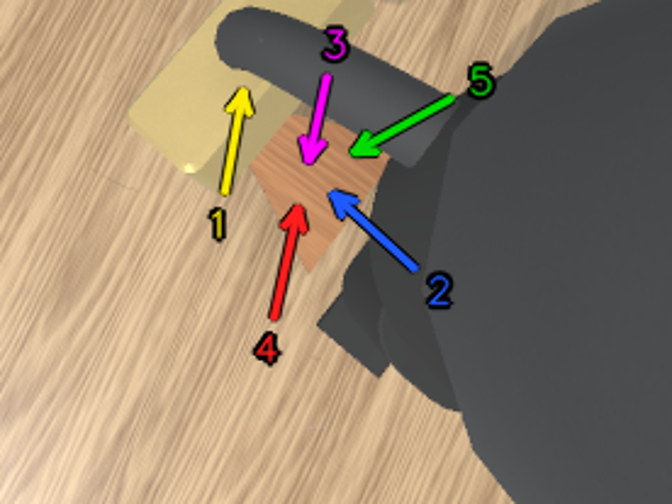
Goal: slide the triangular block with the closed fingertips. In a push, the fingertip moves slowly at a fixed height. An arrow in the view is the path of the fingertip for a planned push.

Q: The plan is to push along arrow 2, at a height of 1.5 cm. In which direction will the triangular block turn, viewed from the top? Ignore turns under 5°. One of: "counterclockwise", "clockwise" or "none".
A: none
